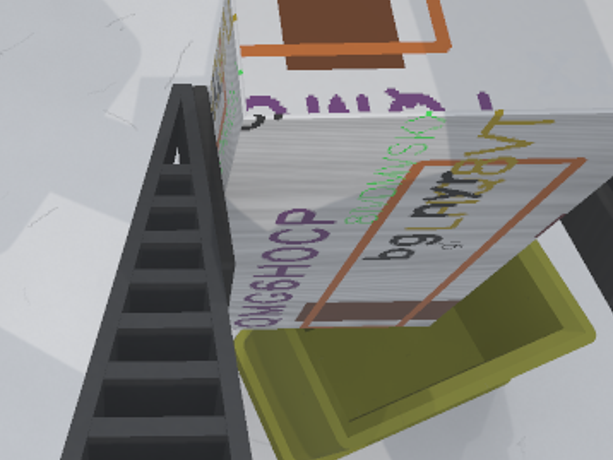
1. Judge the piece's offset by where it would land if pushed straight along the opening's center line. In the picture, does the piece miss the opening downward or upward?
It misses upward in the picture.

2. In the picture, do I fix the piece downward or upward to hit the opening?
Fix it downward in the picture.

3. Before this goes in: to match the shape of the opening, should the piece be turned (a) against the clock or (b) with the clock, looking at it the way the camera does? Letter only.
a

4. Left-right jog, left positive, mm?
-22.6 mm

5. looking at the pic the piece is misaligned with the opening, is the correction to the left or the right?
to the right

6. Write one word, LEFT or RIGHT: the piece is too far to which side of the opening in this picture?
LEFT

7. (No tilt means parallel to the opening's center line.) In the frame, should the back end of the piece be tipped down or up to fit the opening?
down
